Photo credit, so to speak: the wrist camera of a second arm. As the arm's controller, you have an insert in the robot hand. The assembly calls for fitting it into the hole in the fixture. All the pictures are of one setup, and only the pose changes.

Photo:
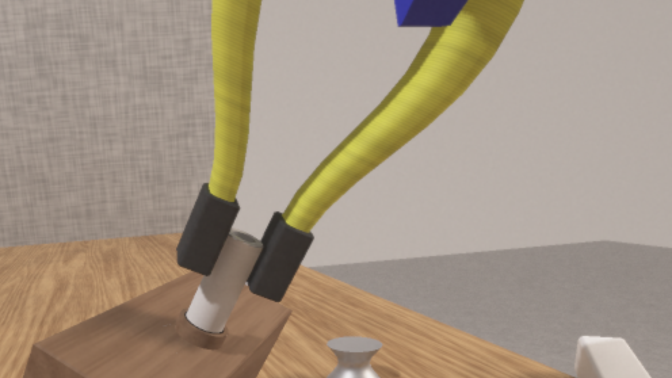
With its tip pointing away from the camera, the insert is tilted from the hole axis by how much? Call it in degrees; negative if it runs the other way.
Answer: 0
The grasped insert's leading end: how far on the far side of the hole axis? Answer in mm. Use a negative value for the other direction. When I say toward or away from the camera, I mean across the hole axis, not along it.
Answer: 0
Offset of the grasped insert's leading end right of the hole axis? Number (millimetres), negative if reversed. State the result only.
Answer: 0

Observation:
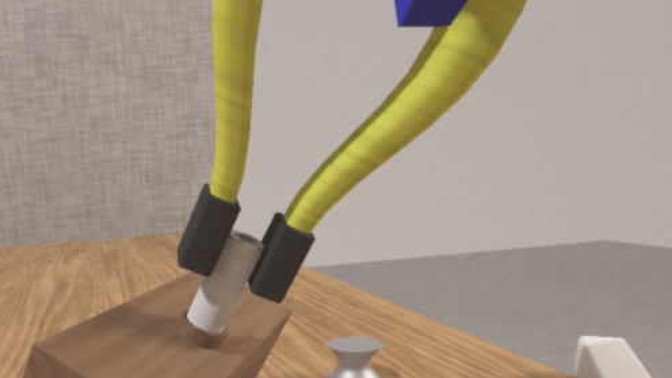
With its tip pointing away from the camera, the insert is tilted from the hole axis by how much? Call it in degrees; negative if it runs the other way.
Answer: 0
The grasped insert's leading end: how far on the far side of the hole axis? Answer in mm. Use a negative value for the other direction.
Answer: 0
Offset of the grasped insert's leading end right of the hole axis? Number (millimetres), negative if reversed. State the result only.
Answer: 0

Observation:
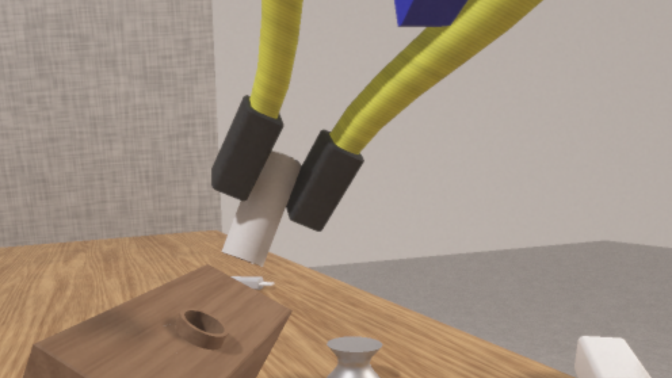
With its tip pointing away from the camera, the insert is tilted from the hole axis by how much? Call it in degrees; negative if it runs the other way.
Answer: -17
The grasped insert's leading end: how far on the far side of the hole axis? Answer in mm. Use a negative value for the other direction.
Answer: -6
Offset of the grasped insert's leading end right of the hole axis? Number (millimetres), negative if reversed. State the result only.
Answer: 2

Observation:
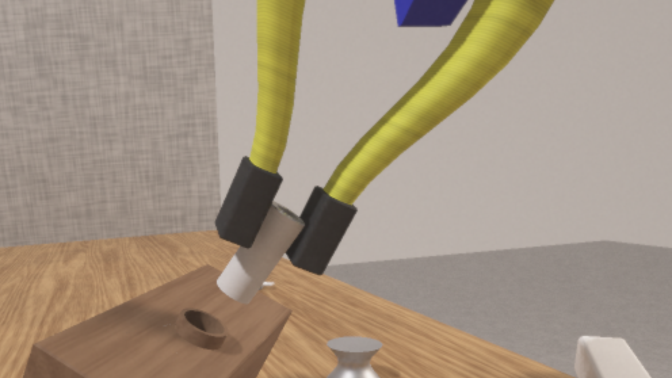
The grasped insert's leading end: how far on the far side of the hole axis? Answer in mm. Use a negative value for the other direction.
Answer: 6
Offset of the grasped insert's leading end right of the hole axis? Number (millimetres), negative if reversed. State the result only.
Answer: 4

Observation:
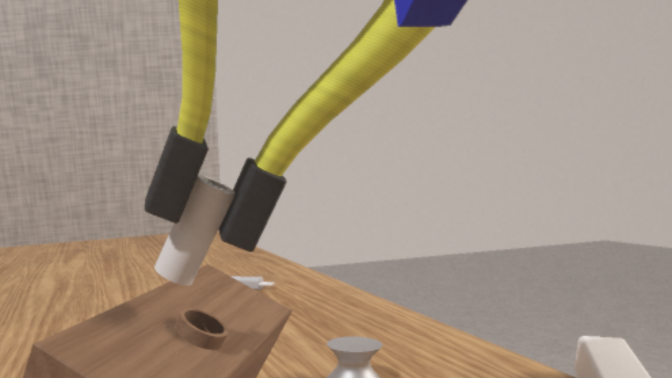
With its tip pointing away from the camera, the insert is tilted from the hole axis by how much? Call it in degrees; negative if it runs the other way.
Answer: -2
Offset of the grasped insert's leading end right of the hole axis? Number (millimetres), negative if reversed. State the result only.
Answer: -13

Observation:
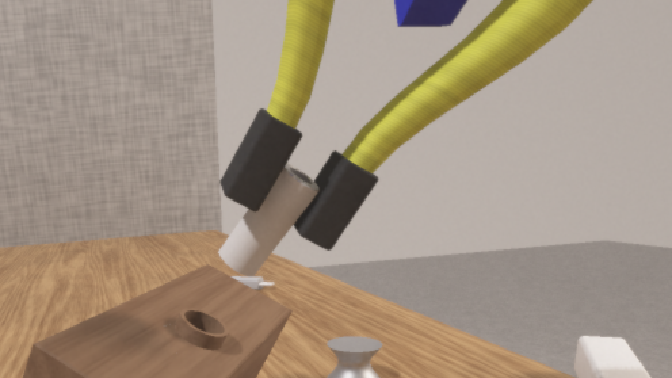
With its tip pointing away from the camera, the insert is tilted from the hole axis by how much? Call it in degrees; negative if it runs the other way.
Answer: 4
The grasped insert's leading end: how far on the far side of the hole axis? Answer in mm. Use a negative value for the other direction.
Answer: -5
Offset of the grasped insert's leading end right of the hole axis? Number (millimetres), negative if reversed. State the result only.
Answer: 1

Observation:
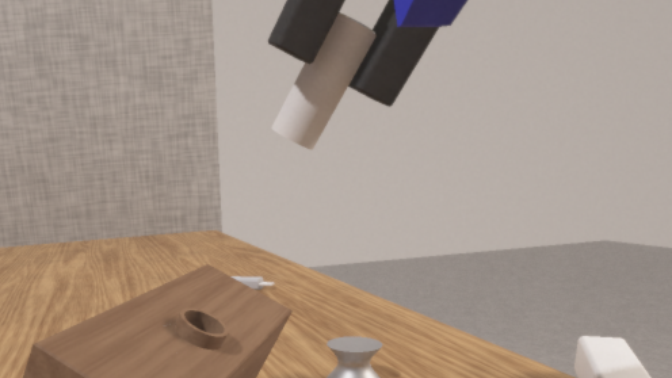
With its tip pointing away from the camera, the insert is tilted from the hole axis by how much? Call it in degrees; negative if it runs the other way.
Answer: 1
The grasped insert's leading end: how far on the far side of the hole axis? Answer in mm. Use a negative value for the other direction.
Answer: -1
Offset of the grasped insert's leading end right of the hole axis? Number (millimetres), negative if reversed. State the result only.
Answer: 0

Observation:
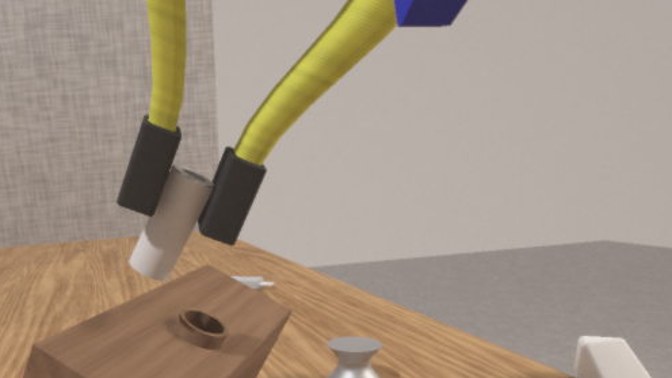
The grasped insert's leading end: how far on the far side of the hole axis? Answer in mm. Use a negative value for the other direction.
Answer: -8
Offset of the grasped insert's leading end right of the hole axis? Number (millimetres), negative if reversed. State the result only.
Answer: -20
